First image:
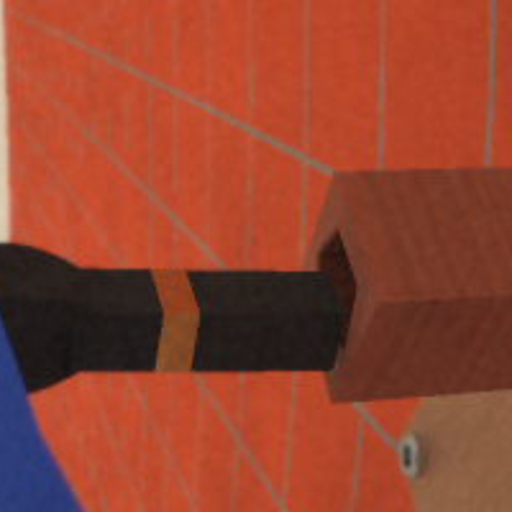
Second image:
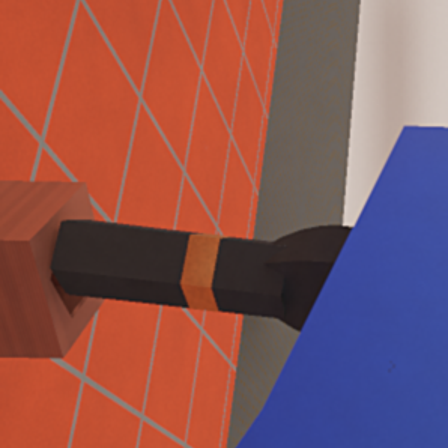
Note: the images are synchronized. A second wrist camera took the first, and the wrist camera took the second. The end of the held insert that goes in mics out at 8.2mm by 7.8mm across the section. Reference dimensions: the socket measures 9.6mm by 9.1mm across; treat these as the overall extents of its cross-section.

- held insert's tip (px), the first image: (324, 323)
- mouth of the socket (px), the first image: (334, 289)
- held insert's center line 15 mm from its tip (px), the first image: (154, 323)
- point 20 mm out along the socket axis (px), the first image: (97, 300)
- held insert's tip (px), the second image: (68, 252)
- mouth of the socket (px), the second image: (75, 268)
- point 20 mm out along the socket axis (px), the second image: (265, 271)
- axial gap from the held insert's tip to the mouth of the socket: 0.6 mm
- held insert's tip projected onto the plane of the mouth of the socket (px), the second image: (63, 252)
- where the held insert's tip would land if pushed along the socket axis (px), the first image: (330, 323)

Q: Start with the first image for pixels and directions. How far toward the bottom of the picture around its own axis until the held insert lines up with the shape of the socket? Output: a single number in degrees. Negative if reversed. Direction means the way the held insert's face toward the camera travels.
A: 10

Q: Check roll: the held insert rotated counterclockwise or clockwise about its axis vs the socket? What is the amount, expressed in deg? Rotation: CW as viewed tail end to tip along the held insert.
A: 10° counterclockwise

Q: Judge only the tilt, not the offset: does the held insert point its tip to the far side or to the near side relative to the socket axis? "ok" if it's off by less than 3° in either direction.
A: far side

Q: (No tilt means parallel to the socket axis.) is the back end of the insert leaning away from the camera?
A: no

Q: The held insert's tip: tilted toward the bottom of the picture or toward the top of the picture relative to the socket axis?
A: down

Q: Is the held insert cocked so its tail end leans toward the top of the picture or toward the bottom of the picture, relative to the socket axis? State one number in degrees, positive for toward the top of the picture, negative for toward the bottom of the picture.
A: 3

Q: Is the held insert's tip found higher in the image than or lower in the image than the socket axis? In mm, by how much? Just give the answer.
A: 2.7 mm lower

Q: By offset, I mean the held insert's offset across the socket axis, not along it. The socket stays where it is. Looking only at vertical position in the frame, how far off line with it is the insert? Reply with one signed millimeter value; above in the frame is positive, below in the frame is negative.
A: -2.7 mm

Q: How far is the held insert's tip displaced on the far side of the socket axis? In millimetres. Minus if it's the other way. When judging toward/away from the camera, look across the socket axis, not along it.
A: 1.3

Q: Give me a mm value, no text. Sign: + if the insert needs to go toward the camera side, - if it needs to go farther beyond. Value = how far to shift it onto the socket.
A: 1.3
